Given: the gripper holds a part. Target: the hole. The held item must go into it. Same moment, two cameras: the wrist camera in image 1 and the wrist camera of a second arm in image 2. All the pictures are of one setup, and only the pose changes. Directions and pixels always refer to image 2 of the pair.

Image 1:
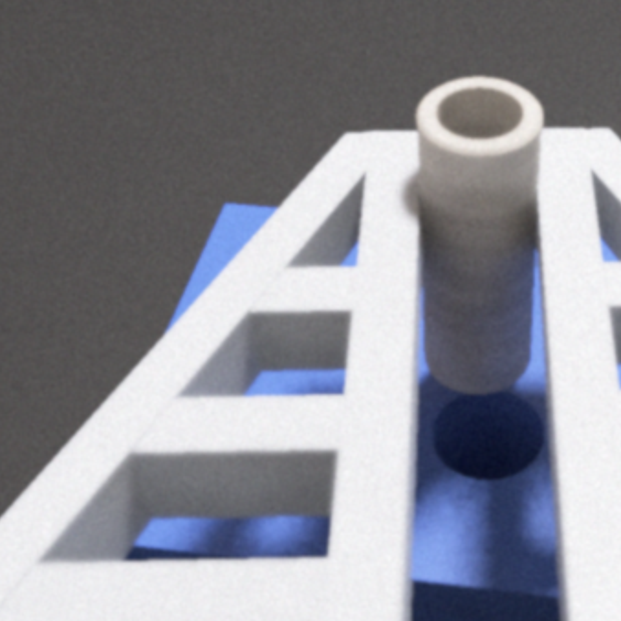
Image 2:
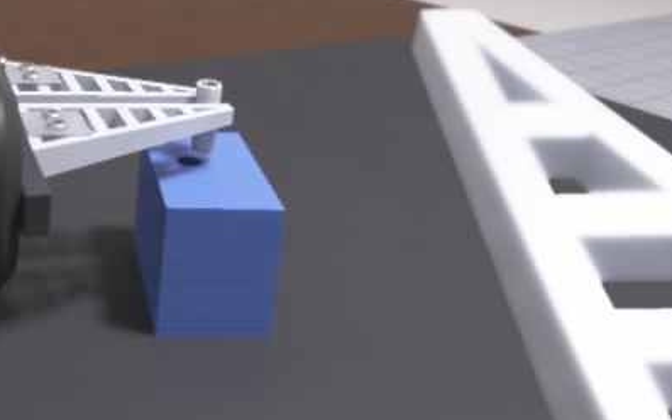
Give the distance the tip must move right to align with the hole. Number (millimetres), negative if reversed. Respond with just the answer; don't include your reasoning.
-3.7
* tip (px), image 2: (203, 149)
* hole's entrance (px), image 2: (189, 161)
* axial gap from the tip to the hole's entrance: 3.5 mm

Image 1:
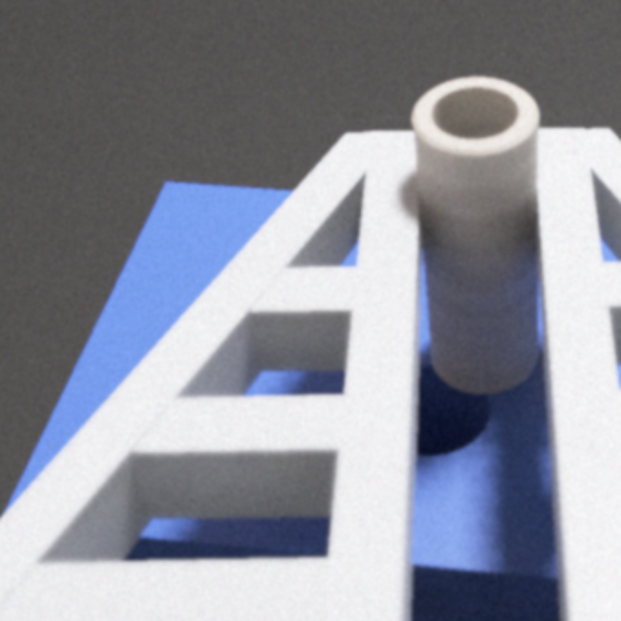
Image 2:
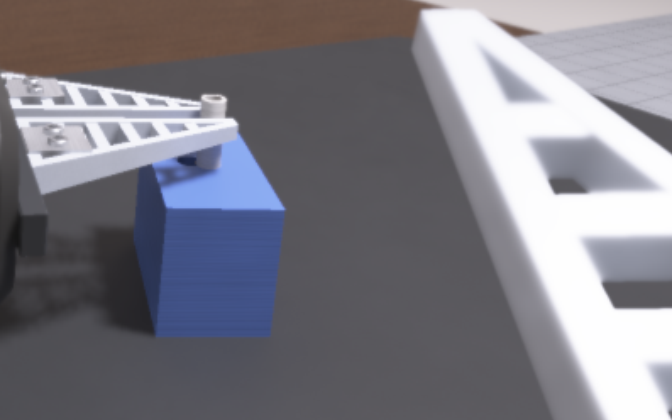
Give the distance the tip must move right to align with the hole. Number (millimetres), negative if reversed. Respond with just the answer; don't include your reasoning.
-5.6
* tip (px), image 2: (208, 164)
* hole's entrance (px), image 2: (189, 161)
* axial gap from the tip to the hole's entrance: 0.2 mm

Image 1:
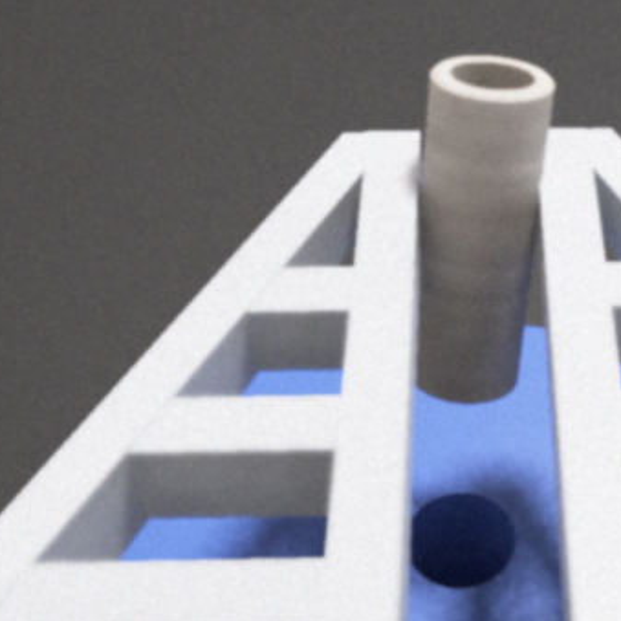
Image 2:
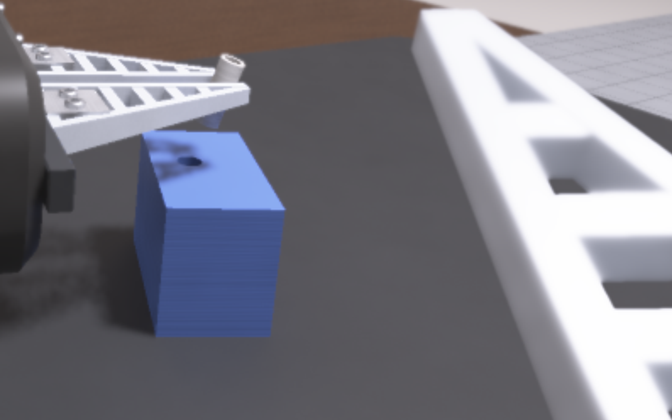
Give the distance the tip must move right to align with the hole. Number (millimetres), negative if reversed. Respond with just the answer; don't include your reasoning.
-4.0
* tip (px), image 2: (206, 122)
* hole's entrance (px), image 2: (189, 161)
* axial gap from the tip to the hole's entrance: 12.5 mm

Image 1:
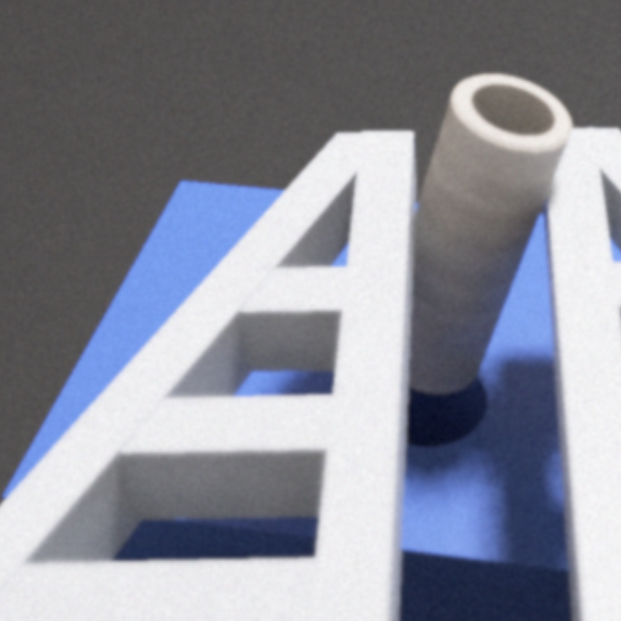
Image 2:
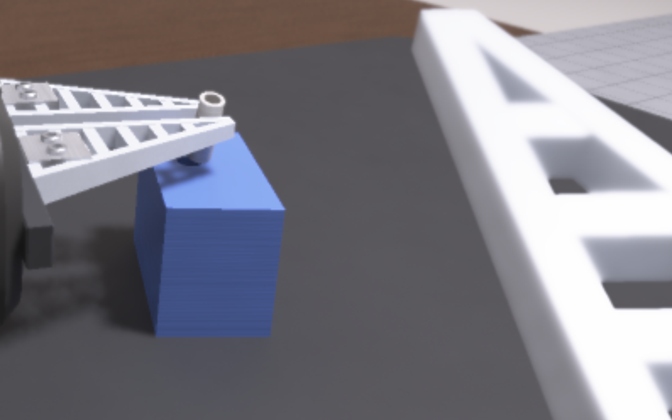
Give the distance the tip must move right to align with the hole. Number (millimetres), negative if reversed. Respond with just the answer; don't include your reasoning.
-2.8
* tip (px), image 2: (199, 155)
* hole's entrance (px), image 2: (189, 161)
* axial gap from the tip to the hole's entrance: 1.6 mm

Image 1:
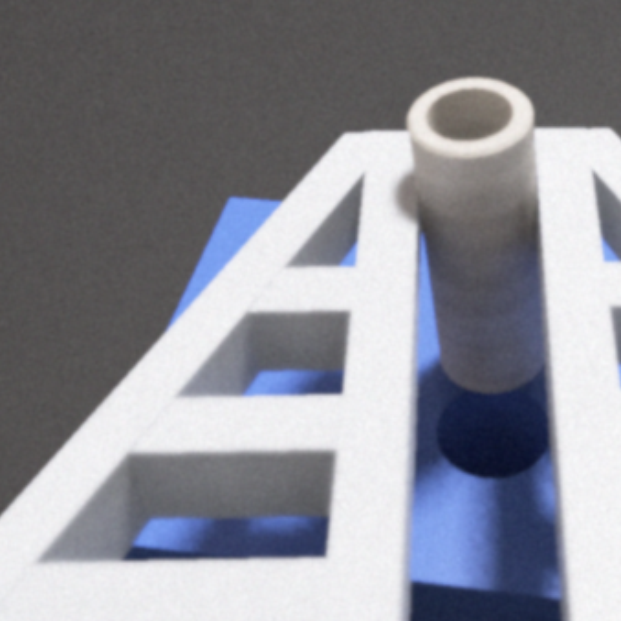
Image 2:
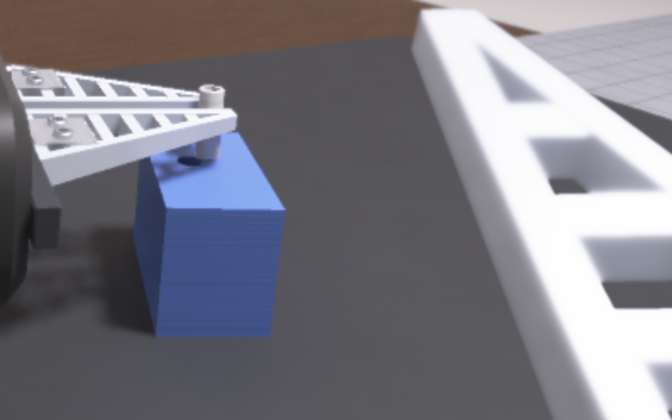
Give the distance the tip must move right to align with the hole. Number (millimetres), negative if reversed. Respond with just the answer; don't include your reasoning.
-5.2
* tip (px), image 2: (207, 155)
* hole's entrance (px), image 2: (189, 161)
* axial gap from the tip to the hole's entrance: 1.8 mm

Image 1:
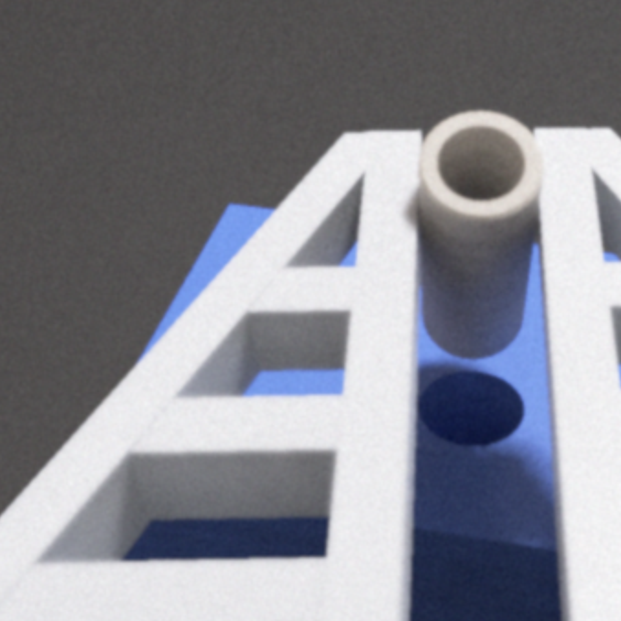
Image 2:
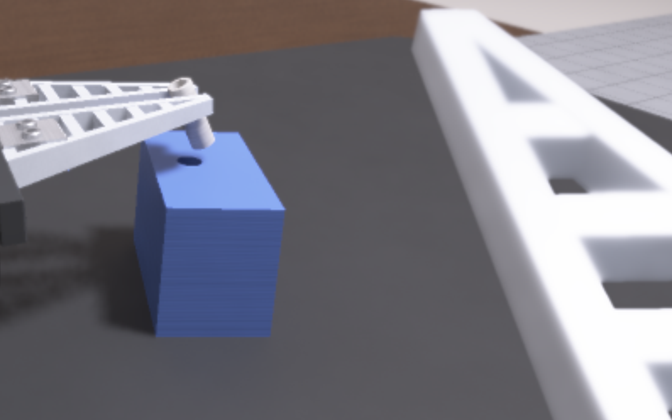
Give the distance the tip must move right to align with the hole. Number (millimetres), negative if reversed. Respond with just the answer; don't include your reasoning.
-3.6
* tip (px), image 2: (203, 142)
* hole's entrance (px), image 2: (189, 161)
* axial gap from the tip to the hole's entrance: 5.7 mm
